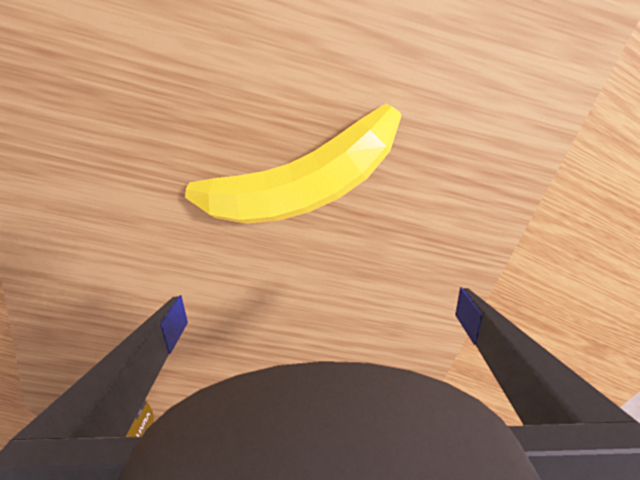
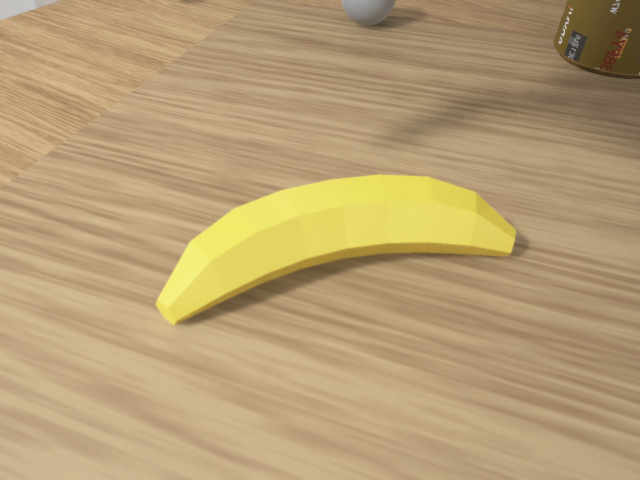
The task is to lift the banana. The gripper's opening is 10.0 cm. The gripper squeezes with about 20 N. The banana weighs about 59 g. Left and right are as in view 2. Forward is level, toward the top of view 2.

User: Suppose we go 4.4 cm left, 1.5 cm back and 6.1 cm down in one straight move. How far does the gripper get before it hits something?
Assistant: All the way
